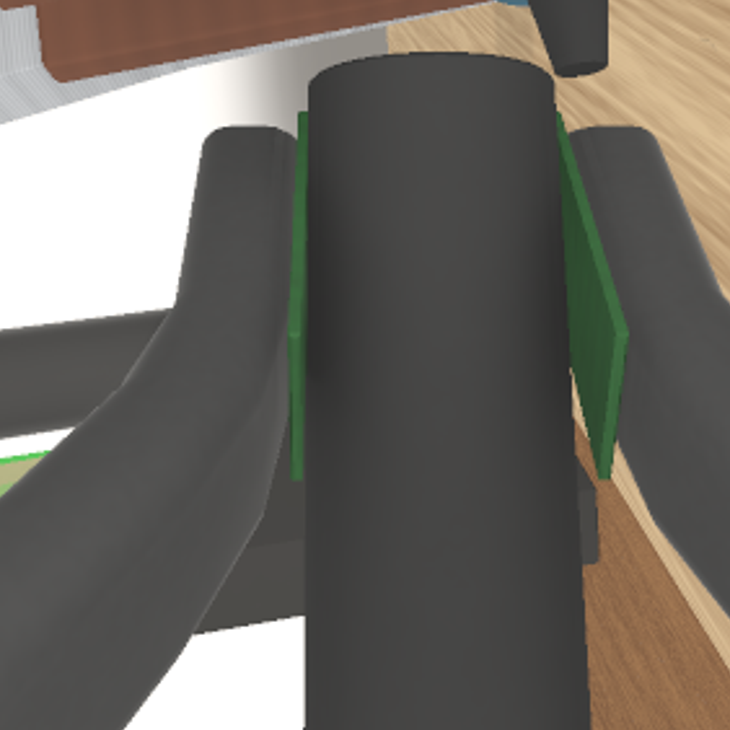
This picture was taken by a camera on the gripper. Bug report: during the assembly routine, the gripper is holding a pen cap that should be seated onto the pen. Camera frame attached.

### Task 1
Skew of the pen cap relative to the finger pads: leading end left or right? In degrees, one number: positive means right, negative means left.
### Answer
0
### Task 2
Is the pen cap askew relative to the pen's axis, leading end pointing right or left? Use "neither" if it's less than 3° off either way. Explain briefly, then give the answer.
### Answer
Leading end at [430, 82]
30 mm back along its center line: [442, 577]
If it were straight, that would be at [499, 576]
The difference has a component of 57.0 px left
At about 17.04 px/mm, that's 57.0 / 17.04 = 3.3 mm
Its back end leans asin(3.3 / 30) = 6° that way, so its leading end points right
Answer: right
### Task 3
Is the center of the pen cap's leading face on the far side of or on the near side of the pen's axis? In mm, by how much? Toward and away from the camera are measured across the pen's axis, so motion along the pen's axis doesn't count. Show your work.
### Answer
Leading end at [430, 82], pen at [581, 69]
Gap along the axis ≈ 1.0 mm
Pushed straight on, it lands at [428, 67]
Its miss has a component of 25.2 px to the near side
Scale that way ≈ 3.95 px/mm
Offset = 25.2 / 3.95 = 6.4 mm
Answer: near side, 6.4 mm
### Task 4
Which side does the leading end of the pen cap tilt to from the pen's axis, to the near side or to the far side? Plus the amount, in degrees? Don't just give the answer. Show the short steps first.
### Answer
If it were straight, the pen cap would be seen about 74° from end-on
It's seen about 76° from end-on
Its back end leans 76 - 74 = 2° to the far side, so its leading end points to the near side
Answer: near side, 2°
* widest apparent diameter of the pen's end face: 53 px
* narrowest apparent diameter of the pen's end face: 14 px
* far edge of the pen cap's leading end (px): [441, 108]
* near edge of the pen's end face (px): [581, 62]
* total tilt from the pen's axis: 7°
